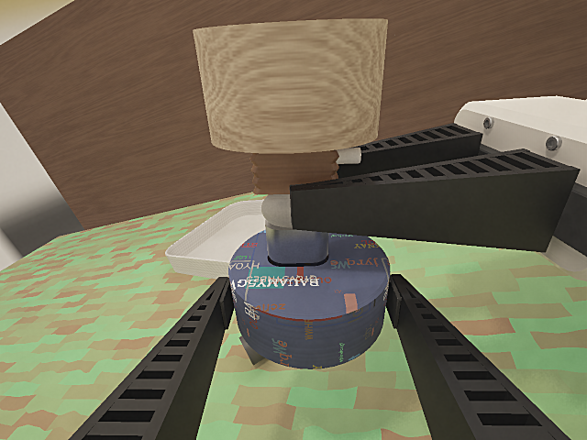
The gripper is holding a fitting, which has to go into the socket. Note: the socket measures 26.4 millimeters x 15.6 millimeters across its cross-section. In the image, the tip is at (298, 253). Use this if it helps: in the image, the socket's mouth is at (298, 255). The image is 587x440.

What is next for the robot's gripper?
It's lined up and straight, so guide it straight in.

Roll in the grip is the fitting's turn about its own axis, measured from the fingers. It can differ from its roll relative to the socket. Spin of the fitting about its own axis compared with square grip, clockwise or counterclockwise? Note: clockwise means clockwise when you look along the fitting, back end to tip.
Clockwise
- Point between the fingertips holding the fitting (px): (287, 193)
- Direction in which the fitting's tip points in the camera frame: [0.04, 0.87, 0.49]
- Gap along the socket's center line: 1.2 mm
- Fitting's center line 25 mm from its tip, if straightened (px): (296, 200)
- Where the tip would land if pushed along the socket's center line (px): (298, 255)
